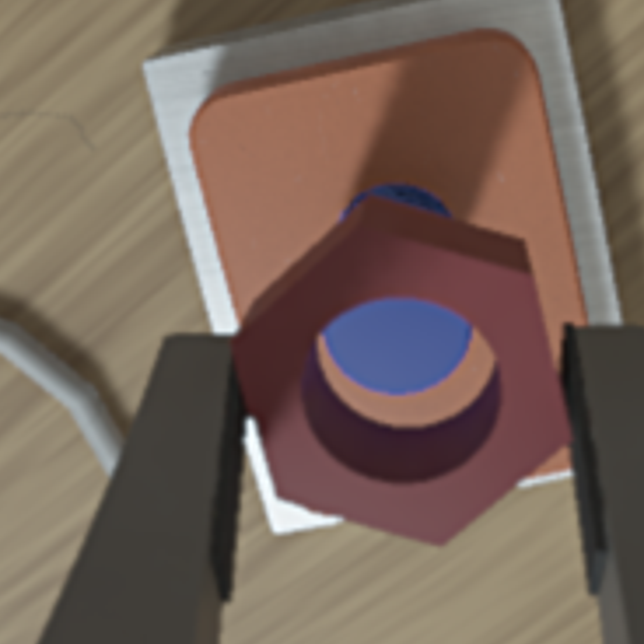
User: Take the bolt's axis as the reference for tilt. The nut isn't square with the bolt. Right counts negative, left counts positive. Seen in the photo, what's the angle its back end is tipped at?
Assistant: 3°

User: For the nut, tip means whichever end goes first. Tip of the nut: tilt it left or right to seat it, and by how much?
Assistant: Left by 3°

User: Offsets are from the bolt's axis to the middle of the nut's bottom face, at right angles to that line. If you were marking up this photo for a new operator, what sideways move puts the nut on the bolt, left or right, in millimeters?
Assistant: Left, 0.9 mm

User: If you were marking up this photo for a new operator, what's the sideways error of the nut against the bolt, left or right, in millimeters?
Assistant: Right, 0.9 mm

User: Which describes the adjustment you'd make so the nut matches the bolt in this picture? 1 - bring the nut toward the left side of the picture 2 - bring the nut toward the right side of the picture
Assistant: 1

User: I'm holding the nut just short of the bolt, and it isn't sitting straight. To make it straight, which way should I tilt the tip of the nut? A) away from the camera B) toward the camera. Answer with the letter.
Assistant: B

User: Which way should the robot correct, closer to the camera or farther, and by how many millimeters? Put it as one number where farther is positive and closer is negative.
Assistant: +3.5 mm
